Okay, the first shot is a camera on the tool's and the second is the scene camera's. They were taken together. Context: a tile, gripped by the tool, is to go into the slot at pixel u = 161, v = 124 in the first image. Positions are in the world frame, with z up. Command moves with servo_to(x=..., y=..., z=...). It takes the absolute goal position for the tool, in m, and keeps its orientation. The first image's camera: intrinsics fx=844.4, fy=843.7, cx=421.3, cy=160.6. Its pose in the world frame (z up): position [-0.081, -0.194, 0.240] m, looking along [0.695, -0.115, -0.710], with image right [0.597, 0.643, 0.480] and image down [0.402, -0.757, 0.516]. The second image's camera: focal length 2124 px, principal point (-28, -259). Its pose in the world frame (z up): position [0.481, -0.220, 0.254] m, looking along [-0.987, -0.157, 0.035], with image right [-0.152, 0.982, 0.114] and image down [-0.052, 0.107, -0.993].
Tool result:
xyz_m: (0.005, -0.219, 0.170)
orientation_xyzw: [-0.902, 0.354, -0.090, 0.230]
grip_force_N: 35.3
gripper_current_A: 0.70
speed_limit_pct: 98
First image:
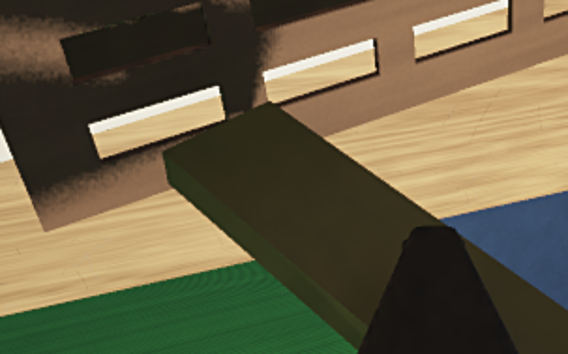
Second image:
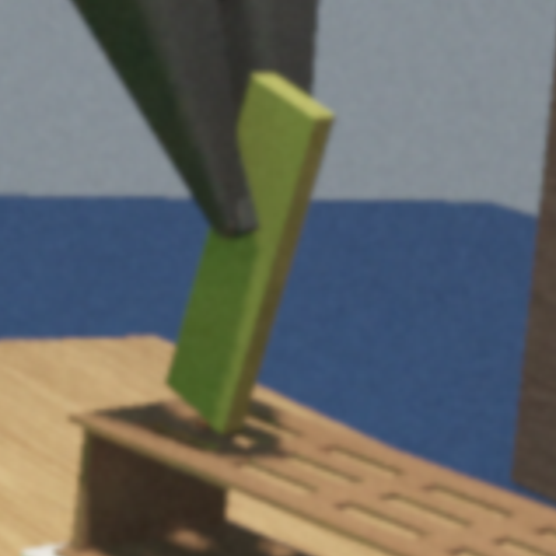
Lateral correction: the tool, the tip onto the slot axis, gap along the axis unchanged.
servo_to(x=0.000, y=-0.224, z=0.170)
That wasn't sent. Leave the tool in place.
servo_to(x=0.005, y=-0.219, z=0.170)
